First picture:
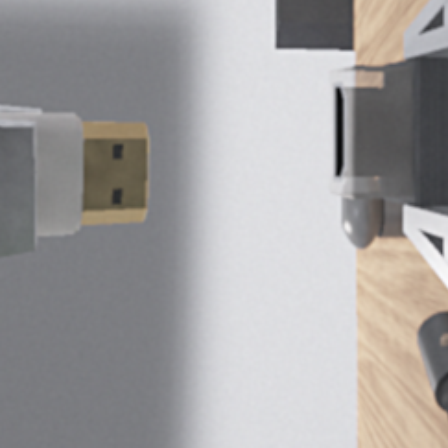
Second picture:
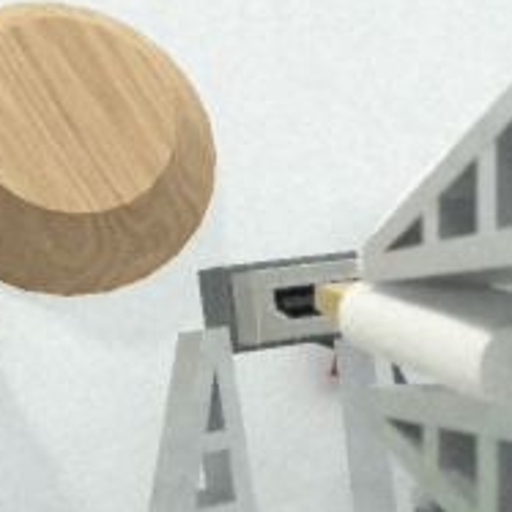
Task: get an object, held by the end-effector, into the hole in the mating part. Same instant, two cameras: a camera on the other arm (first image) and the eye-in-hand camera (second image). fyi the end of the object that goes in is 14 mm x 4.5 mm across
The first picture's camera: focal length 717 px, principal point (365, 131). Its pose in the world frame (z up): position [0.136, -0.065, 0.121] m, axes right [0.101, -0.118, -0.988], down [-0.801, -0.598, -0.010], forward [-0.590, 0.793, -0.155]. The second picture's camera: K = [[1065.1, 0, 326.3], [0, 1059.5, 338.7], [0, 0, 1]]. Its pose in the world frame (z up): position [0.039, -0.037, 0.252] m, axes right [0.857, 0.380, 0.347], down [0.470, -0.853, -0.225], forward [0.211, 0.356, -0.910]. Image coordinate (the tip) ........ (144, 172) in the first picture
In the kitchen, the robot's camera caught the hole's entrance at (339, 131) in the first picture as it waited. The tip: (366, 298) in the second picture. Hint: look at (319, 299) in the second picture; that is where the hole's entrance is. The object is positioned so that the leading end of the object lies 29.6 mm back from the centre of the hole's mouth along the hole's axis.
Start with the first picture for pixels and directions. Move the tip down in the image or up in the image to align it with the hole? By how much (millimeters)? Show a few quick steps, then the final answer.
Tip at (144, 172), hole at (339, 131)
Gap along the axis ≈ 29.6 mm
Pushed straight in, it lands at (340, 168)
Its miss has a component of 36.3 px down in the image
Scale that way ≈ 6.34 px/mm
Offset = 36.3 / 6.34 = 5.7 mm
Answer: 5.7 mm up
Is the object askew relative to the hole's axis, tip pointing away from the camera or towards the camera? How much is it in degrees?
11 degrees away
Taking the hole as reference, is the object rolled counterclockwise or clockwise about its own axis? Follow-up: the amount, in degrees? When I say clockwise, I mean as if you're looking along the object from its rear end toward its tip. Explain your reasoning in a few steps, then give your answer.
Across its tip, its midline runs from (143, 221) to (145, 122)
Matched to the hole, that would run from (143, 221) to (144, 122)
So it's rolled about 2° clockwise
Answer: 2 degrees clockwise
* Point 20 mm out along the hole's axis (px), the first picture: (212, 131)
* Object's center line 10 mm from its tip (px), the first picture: (69, 173)
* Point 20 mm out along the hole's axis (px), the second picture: (375, 294)
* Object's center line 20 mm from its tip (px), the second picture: (449, 326)
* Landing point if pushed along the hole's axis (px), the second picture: (284, 304)
